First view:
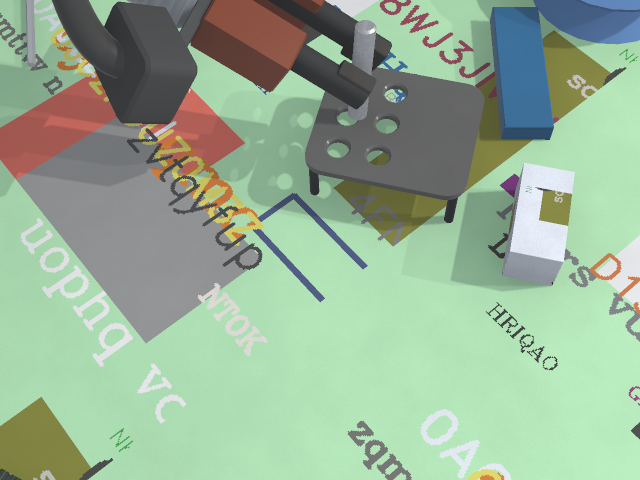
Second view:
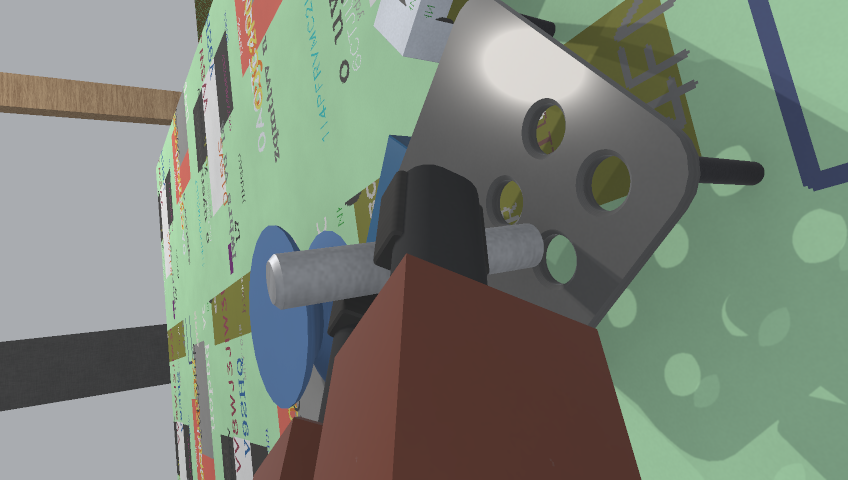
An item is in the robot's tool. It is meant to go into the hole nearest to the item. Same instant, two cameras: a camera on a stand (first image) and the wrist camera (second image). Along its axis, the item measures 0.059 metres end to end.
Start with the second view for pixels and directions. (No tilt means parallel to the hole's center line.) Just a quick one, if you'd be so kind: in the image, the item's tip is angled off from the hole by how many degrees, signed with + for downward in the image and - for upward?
-4°
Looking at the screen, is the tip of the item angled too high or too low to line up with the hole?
Too high
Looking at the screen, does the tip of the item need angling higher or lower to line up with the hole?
Lower
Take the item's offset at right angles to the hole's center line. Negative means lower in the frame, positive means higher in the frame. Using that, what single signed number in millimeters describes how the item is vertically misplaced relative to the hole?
+3.7 mm
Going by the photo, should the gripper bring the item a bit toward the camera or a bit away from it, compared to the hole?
A bit toward the camera, 3.6 mm.
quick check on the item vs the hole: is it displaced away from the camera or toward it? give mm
away from the camera, 3.6 mm
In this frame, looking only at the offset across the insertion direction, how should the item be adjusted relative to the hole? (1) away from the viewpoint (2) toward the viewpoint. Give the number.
2
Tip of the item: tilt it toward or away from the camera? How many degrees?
Away, 6°
